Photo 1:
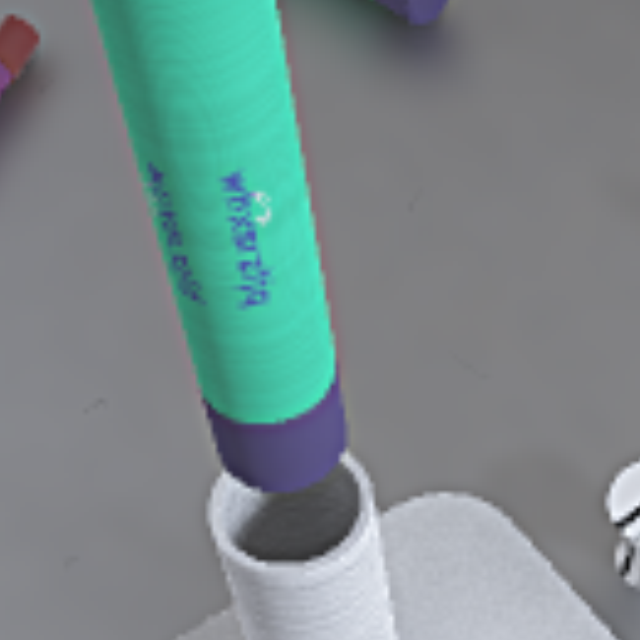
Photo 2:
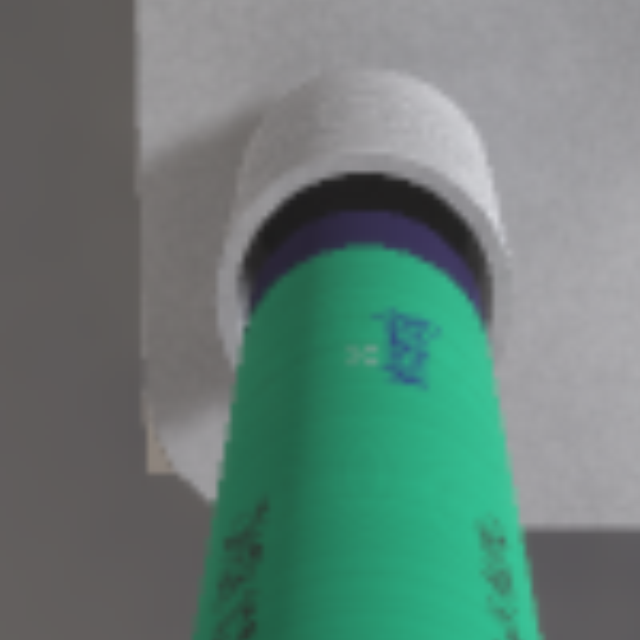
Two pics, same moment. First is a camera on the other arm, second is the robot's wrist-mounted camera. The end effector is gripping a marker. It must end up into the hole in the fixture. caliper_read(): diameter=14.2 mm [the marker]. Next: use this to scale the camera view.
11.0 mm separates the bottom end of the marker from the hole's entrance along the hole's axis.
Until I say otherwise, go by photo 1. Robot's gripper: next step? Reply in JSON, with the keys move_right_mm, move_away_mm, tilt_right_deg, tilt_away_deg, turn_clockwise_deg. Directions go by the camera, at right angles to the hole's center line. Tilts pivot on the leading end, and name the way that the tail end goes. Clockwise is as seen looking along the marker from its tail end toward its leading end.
{"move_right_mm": -0.7, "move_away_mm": -0.3, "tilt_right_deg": 0, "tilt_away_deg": 0, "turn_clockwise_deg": 0}
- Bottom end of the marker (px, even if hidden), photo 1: (283, 444)
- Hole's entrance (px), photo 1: (290, 504)
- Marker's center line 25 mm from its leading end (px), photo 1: (249, 290)
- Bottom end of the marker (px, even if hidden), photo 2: (365, 323)
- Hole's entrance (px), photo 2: (364, 299)
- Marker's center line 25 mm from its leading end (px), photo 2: (365, 418)
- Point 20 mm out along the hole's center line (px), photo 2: (364, 368)
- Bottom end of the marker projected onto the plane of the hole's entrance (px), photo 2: (365, 287)
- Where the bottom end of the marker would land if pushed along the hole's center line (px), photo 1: (296, 500)
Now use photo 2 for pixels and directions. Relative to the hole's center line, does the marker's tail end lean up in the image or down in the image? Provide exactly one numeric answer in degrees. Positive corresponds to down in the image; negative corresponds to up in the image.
0
